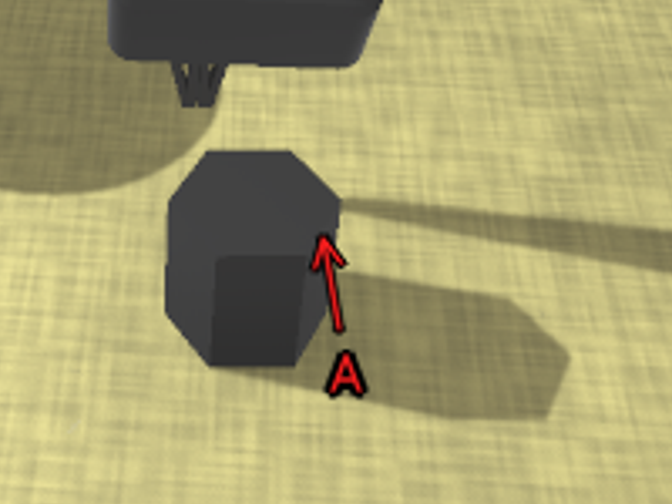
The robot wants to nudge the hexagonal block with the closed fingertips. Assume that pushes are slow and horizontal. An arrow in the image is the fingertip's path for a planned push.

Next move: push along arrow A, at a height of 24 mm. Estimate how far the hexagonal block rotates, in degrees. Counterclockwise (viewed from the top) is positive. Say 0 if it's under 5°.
17
